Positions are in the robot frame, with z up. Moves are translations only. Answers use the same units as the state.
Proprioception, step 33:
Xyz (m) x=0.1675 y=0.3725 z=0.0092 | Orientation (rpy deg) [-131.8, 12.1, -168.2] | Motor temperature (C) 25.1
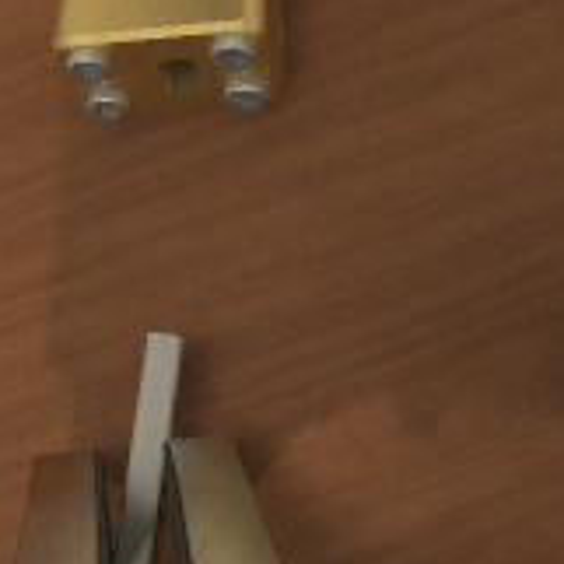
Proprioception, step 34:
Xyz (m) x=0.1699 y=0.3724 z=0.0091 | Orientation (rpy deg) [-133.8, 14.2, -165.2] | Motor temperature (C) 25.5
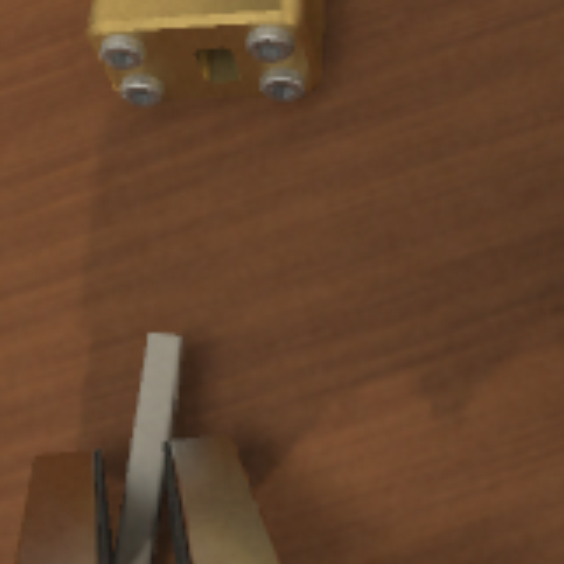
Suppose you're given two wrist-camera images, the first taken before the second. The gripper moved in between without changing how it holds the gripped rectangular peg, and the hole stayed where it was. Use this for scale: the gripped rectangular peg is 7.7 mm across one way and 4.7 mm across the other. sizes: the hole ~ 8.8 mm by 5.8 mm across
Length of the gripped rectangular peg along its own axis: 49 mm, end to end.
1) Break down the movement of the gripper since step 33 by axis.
x=0.0024 y=-0.0001 z=-0.0001
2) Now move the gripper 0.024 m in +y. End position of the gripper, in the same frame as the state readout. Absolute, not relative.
x=0.1699 y=0.3964 z=0.0091
